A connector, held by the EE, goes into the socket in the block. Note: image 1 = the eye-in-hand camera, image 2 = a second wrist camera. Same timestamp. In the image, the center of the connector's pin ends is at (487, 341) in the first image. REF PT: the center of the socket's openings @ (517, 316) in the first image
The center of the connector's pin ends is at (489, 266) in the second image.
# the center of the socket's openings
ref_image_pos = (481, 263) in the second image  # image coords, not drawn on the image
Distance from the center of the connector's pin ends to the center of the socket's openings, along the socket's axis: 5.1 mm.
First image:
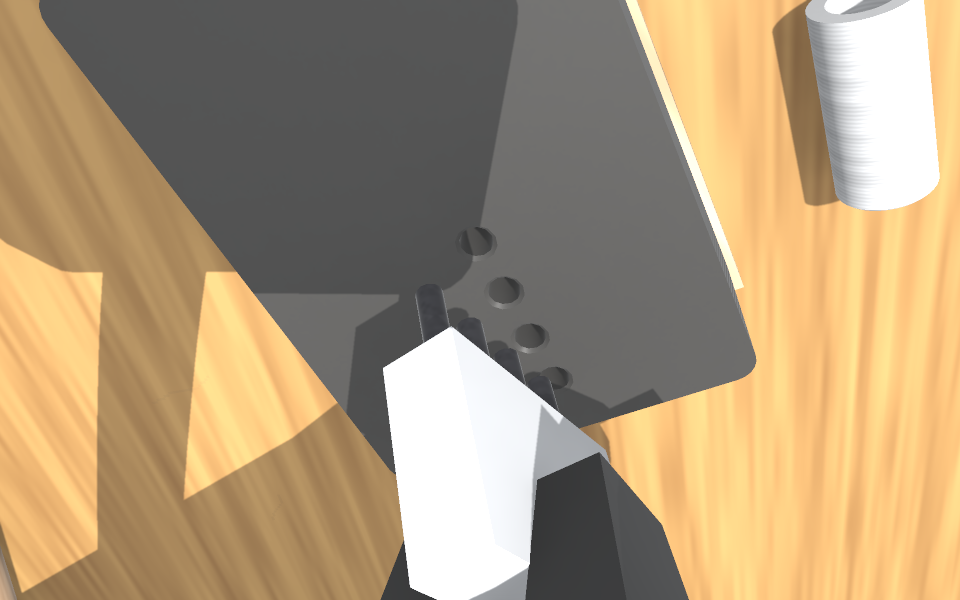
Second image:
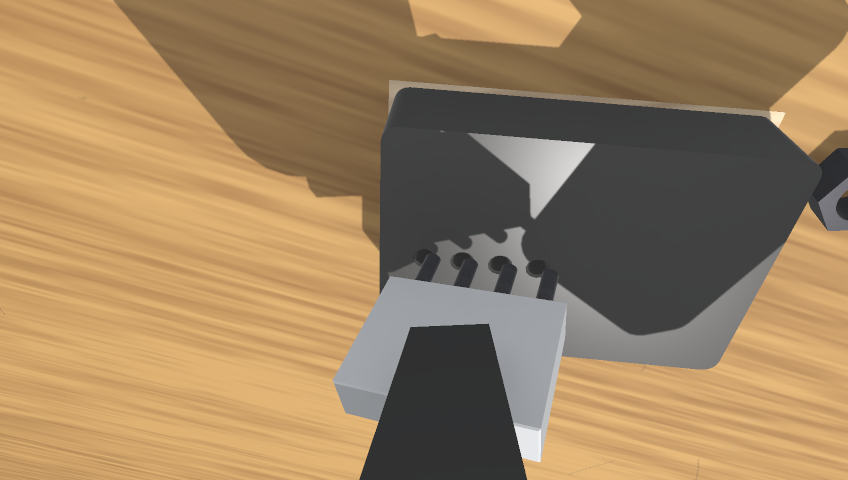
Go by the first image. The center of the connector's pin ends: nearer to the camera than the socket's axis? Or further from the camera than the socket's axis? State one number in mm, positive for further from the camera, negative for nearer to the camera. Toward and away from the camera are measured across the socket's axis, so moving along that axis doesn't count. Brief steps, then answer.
The first image: leading end at (487, 341), socket at (517, 316)
The second image: leading end at (489, 266), socket at (481, 263)
Let g be the gap along the axis, d the offset away from the first image's camera, and s the offset to the right in the first image
s ≈ -3.6 mm
In the first image it looks 3.3 mm out along the axis: 0.61 g + 0.8 d + 0.02 s = 3.3
In the second image it looks 0.7 mm out along the axis: 0.62 g - 0.44 d + 0.65 s = 0.7
Solving: g = 5.1 mm, d = 0.3 mm
Answer: 0.3

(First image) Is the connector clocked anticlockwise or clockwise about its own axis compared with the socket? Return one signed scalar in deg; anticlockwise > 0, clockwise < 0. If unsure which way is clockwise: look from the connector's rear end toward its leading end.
10

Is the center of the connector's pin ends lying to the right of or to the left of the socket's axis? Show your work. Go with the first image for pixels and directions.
Leading end at (487, 341), socket at (517, 316)
Gap along the axis ≈ 5.1 mm
Pushed straight in, it lands at (489, 316)
Its miss has a component of 27.9 px to the left
Scale that way ≈ 7.81 px/mm
Offset = 27.9 / 7.81 = 3.6 mm
Answer: Left

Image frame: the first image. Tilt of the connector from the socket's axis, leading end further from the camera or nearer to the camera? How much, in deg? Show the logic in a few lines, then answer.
Leading end at (487, 341)
20 mm back along its center line: (520, 479)
If it were straight, that would be at (480, 460)
The difference has a component of 22.0 px further from the camera
At about 6.45 px/mm, that's 22.0 / 6.45 = 3.4 mm
Its rear end leans asin(3.4 / 20) = 10° that way, so its leading end points nearer to the camera
Answer: Nearer, 10°

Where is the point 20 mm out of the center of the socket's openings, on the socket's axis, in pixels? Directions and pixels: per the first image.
(515, 426)

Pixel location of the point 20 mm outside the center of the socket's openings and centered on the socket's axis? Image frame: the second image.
(481, 331)

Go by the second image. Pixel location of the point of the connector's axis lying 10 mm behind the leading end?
(476, 302)

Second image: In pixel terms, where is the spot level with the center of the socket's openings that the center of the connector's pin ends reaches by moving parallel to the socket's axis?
(489, 251)
